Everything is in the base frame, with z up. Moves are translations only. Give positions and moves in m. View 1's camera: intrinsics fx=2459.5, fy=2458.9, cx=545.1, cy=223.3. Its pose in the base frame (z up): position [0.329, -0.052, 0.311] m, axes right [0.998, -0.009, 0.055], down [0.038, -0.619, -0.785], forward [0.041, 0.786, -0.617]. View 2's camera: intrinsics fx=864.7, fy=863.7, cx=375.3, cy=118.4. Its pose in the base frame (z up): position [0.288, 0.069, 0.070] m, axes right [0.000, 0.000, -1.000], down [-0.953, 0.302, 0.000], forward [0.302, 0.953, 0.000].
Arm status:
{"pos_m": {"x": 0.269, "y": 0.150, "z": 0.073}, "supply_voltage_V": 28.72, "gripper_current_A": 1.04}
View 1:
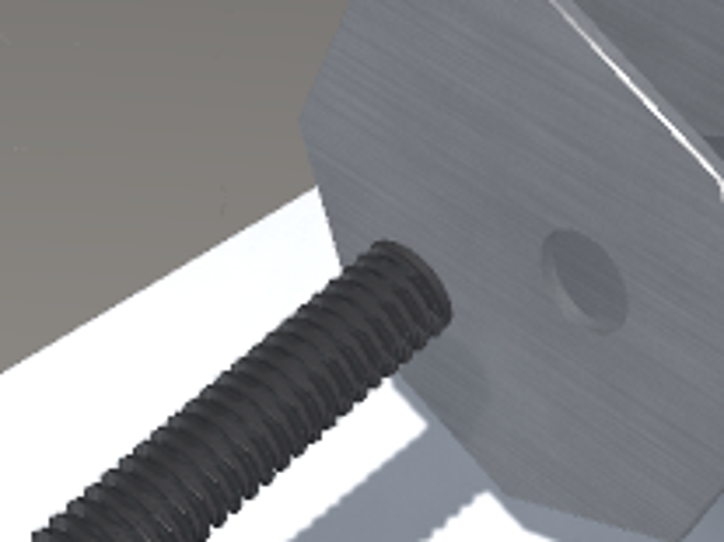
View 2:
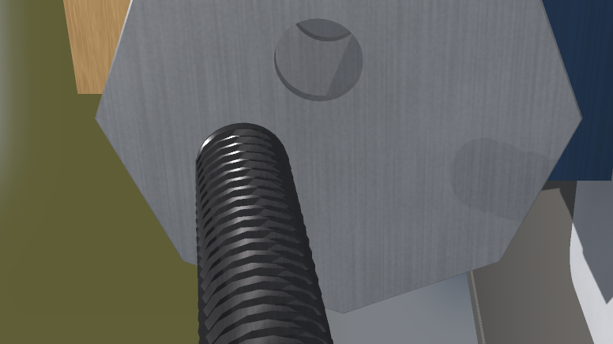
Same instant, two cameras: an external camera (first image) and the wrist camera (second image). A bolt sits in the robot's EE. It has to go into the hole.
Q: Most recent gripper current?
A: 1.04 A
